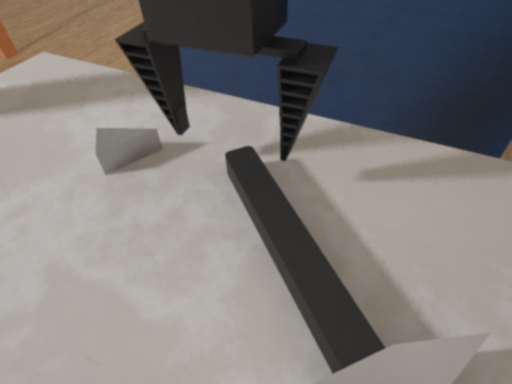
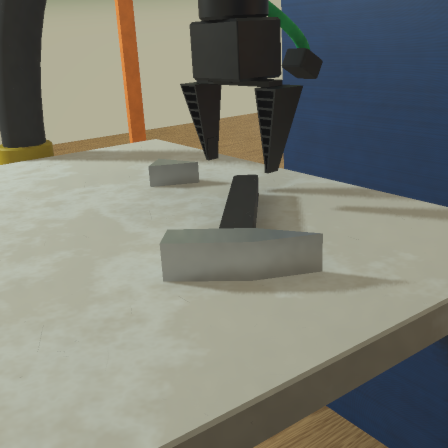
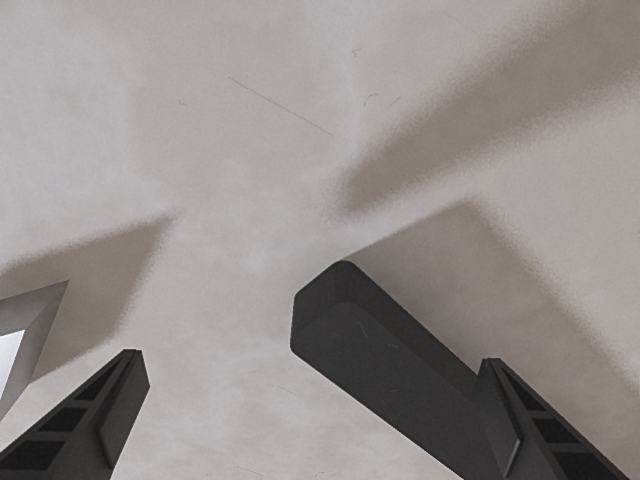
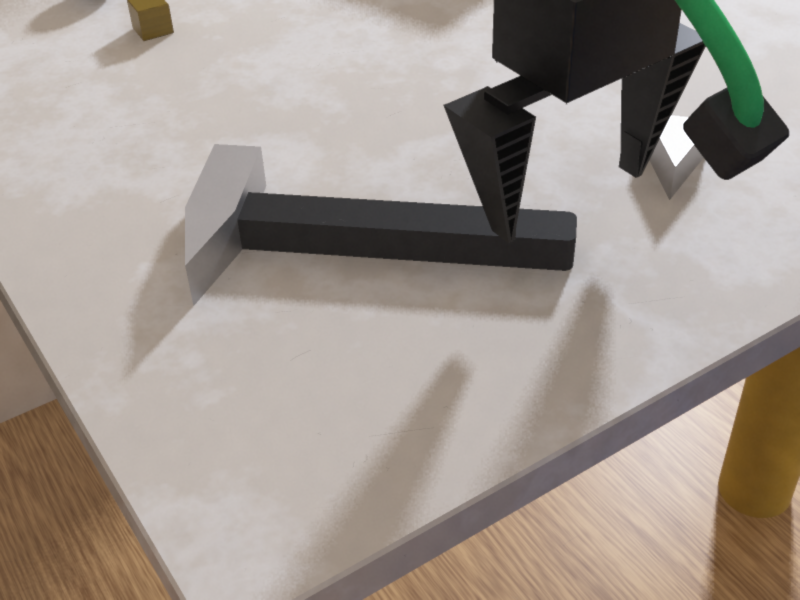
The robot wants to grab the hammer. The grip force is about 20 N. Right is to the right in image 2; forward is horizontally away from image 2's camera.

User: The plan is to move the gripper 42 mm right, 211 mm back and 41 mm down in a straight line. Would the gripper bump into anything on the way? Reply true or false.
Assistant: true
